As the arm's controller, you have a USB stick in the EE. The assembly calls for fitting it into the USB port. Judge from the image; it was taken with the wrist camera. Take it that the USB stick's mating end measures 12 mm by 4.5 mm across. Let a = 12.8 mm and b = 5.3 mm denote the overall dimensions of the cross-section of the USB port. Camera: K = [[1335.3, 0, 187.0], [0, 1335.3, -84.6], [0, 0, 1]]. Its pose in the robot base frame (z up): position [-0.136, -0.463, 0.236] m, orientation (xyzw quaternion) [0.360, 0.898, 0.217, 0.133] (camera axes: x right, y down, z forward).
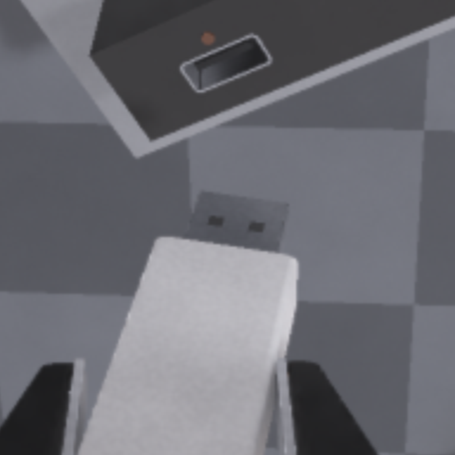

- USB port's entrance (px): (225, 63)
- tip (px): (244, 209)
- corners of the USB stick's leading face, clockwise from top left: (199, 189), (289, 202), (288, 228), (200, 215)
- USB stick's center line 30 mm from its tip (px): (194, 380)
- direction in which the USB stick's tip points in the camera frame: [0.22, -0.45, 0.86]
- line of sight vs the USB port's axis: 35 degrees
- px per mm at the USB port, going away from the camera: 5.3
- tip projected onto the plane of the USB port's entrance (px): (253, 67)
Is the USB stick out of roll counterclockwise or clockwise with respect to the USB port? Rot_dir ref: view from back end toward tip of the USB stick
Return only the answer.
clockwise
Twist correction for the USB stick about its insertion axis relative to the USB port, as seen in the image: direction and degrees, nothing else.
counterclockwise 30°
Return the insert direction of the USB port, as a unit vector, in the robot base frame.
[0.00, 0.00, -1.00]
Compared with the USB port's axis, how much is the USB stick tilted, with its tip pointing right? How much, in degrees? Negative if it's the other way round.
8
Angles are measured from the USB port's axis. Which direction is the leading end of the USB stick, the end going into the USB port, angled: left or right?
right
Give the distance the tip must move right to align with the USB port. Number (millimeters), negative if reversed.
-4.3
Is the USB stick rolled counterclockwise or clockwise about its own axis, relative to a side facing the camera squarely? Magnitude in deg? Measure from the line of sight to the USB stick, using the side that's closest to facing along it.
counterclockwise, 12 degrees
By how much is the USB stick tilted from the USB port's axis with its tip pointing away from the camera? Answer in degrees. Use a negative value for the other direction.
1
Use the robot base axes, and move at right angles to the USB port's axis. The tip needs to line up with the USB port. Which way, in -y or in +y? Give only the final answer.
-y
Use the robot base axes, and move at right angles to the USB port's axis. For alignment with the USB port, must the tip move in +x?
yes
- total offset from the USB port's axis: 4.3 mm
